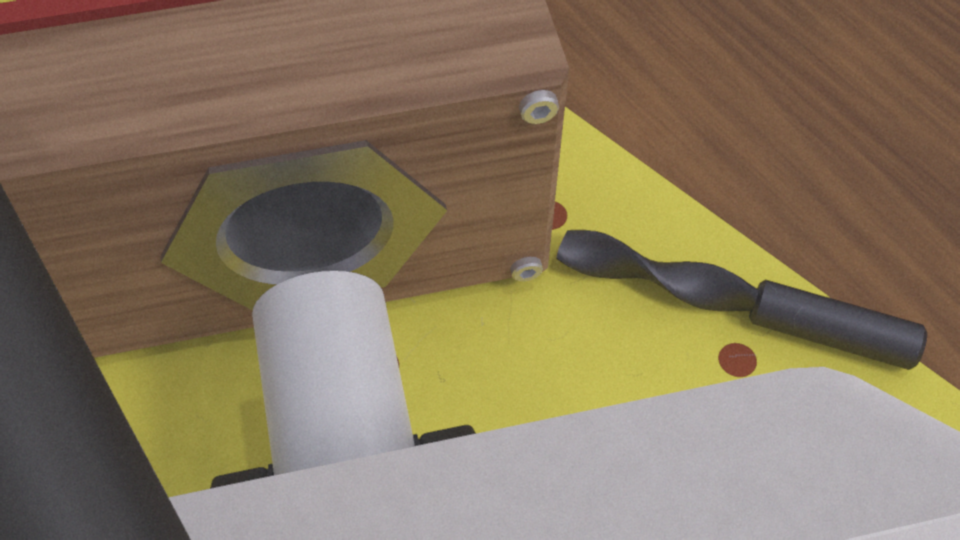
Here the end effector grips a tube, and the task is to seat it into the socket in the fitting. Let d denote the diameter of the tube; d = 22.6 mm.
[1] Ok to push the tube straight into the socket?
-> Yes. It's lined up and straight, so slide it straight in.

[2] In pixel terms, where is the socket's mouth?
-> (306, 236)

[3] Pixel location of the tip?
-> (318, 307)

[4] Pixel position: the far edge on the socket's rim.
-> (313, 277)

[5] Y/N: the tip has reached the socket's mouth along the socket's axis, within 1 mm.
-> No

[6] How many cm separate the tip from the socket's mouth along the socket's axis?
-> 1.61 cm

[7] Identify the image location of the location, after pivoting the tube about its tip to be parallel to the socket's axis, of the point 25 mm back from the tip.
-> (341, 439)

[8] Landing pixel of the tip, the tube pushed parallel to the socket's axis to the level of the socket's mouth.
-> (305, 231)
